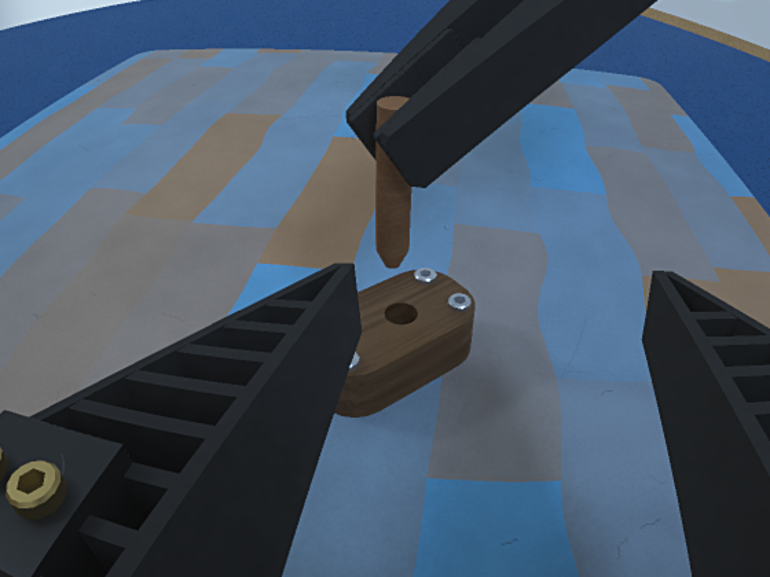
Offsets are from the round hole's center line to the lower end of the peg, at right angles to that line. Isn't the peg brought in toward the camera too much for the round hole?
No
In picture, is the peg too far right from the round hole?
No
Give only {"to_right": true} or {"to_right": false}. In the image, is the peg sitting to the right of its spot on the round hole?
{"to_right": false}
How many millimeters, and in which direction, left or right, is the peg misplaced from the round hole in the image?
2.0 mm, left
